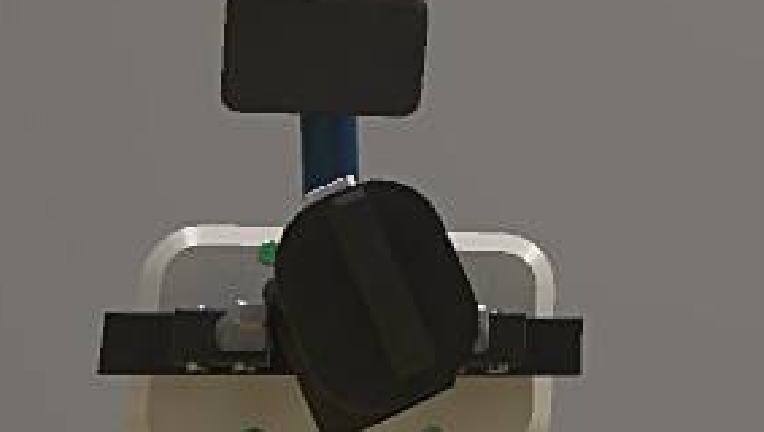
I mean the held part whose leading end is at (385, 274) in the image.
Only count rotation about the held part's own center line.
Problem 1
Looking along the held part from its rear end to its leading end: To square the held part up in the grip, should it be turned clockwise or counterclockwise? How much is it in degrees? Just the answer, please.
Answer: counterclockwise, 27 deg
